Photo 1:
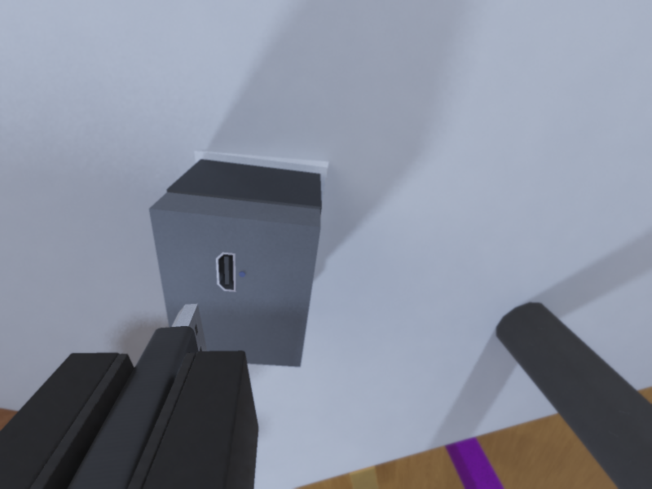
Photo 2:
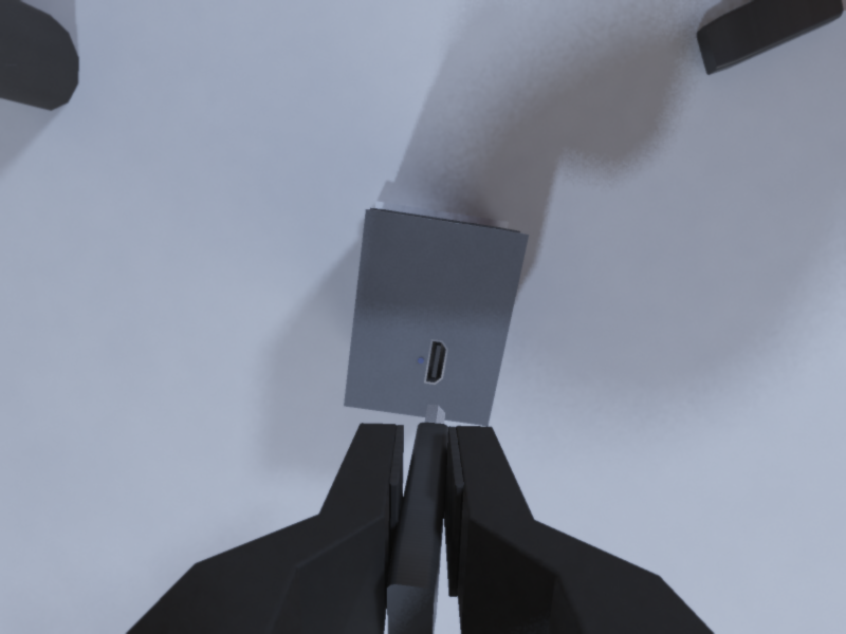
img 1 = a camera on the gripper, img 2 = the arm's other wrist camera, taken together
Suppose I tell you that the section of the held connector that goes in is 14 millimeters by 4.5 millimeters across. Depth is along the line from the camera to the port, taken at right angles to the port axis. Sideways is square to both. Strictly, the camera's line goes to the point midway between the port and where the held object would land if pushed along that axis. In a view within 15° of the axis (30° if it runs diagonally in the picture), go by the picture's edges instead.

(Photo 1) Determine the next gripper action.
Swing the held connector's tail end 2 degrees to the left and 9 degrees away from the viewer, pivoting on its leading end. Twist it 7 degrees clockwise, as seen from its tail end. Move the held connector 2 mm to the right and 6 mm away from the viewer. Then guide it straight in.
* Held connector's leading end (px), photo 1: (192,329)
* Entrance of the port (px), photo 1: (226,272)
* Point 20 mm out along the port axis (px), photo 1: (207,316)
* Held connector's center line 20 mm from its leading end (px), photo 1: (163,404)
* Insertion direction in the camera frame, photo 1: [-0.03, -0.52, 0.86]
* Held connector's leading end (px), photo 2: (435,427)
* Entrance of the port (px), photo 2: (436,362)
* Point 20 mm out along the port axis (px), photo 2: (438,388)
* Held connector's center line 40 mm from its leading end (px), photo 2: (416,575)
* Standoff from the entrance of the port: 30 mm
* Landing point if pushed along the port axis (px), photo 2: (433,380)
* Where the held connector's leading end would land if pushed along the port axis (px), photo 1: (225,256)
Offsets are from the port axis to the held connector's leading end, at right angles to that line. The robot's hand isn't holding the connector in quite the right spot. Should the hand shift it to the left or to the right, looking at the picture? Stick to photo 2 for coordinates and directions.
It should shift it to the right.
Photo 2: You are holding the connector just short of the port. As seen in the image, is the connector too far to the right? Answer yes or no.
No
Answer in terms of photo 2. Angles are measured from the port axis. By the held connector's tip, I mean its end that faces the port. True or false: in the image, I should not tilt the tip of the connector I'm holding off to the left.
False
